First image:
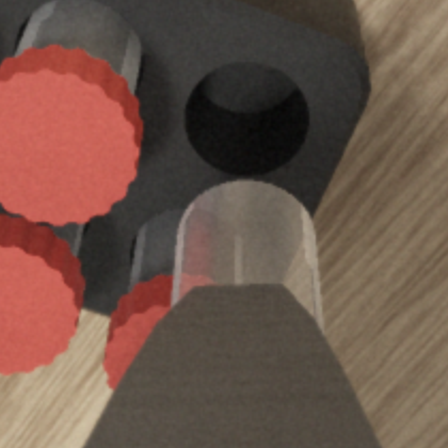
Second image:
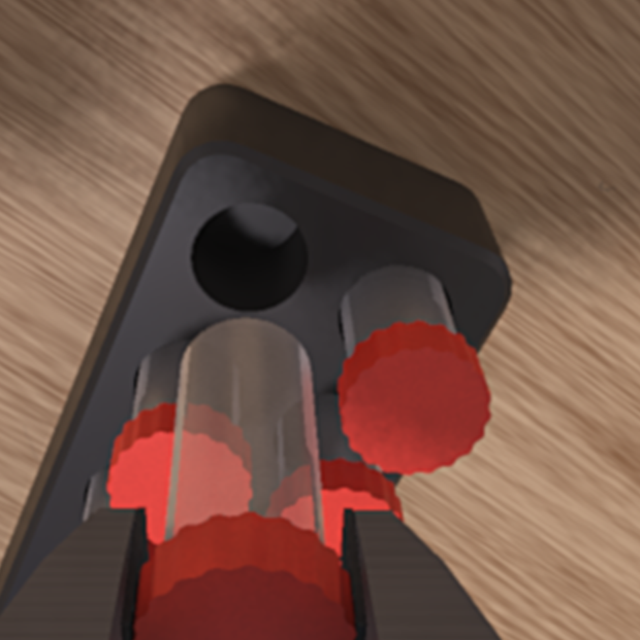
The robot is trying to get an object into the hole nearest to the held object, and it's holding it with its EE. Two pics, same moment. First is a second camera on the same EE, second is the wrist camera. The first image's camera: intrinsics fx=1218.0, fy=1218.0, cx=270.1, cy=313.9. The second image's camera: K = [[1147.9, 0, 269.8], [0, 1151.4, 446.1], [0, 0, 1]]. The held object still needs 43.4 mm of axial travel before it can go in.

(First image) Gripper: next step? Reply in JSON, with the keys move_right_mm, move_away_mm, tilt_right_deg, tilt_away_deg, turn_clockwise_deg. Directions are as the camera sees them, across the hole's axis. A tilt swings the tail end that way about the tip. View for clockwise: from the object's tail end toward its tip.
{"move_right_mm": 0.0, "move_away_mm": 0.6, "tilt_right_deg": 0, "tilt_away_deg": 0, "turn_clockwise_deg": 0}

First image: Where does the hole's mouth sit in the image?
(246, 120)

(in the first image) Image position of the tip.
(246, 238)

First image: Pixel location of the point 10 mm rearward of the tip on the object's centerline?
(246, 273)

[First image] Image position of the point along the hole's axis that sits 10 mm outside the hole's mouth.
(246, 144)

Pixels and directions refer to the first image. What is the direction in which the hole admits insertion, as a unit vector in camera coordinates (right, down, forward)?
[-0.01, -0.56, 0.83]

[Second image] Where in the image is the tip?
(245, 373)

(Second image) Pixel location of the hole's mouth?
(249, 259)

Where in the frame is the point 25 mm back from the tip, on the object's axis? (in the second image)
(245, 461)

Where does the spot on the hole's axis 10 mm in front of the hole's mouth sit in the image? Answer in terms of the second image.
(249, 282)

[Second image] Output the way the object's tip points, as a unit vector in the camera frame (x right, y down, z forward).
[-0.01, -0.56, 0.83]

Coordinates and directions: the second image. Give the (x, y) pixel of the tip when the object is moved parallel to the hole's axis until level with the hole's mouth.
(246, 259)

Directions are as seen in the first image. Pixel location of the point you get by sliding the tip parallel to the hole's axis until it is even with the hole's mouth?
(246, 117)

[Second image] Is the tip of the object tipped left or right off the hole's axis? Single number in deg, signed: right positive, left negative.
0.0

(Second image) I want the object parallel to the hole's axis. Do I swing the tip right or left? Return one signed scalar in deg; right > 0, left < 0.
0.0

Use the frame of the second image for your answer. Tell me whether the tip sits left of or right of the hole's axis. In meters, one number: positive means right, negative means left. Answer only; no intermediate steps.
-0.0006
